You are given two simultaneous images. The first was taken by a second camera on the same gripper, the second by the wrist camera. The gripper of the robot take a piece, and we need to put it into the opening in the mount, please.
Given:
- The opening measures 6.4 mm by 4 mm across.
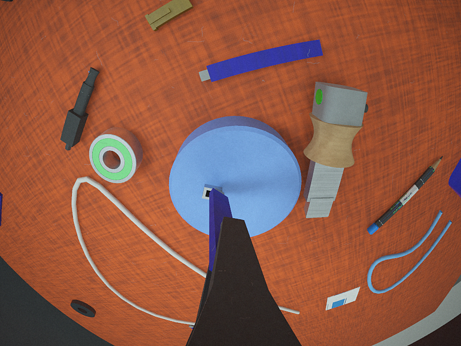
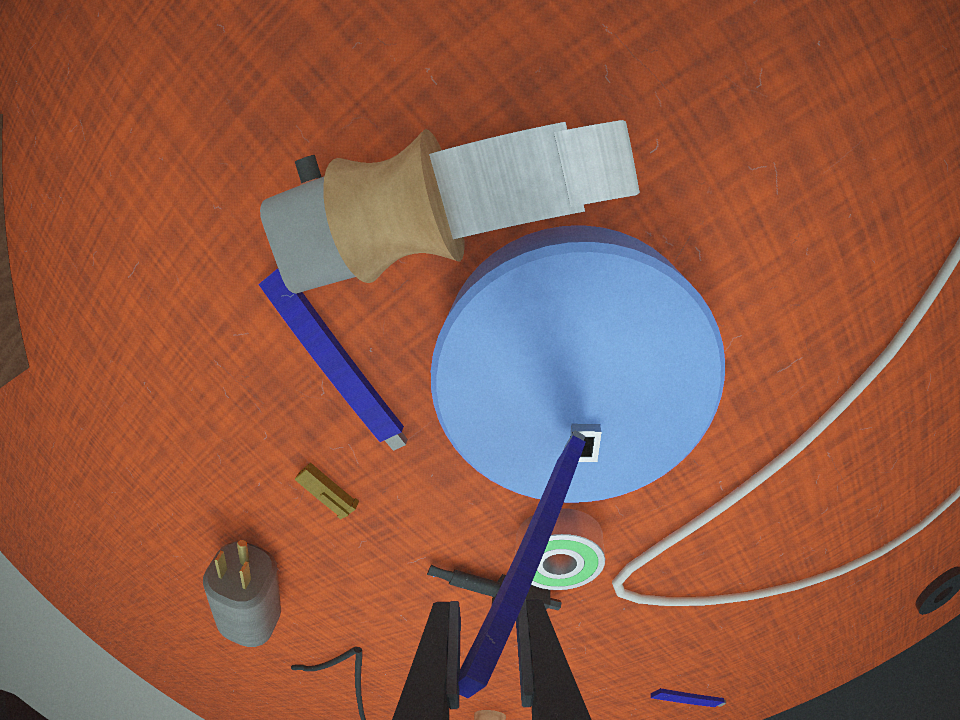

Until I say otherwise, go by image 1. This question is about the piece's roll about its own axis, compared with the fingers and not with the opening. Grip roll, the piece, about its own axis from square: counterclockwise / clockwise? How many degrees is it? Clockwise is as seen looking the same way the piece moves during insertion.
Clockwise, 21°

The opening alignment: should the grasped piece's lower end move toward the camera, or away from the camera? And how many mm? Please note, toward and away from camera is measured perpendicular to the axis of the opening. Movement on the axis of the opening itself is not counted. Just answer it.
Away, 2 mm

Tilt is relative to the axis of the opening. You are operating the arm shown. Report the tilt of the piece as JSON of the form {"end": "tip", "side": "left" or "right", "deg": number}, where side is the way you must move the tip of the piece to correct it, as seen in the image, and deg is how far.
{"end": "tip", "side": "right", "deg": 2}

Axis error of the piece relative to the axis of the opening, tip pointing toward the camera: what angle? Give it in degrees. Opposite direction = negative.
-16

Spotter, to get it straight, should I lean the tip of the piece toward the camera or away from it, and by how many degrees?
Toward the camera, 16°

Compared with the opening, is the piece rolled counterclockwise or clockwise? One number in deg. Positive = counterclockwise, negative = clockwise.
-21

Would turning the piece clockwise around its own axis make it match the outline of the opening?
No

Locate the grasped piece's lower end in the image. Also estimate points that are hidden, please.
[218, 192]

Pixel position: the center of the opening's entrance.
[212, 194]

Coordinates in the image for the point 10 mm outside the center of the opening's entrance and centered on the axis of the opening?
[211, 205]

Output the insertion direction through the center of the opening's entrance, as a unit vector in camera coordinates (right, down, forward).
[-0.03, -0.48, 0.88]

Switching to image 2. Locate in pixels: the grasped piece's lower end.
[575, 439]

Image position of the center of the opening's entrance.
[585, 447]

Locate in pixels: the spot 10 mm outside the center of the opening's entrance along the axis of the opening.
[587, 471]

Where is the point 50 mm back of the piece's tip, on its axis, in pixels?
[512, 592]

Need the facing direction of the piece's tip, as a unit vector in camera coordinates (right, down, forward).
[0.38, -0.44, 0.82]

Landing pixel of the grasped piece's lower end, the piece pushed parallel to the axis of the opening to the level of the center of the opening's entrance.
[575, 437]

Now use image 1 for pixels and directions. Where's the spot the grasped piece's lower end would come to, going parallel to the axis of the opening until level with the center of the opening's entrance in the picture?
[218, 191]
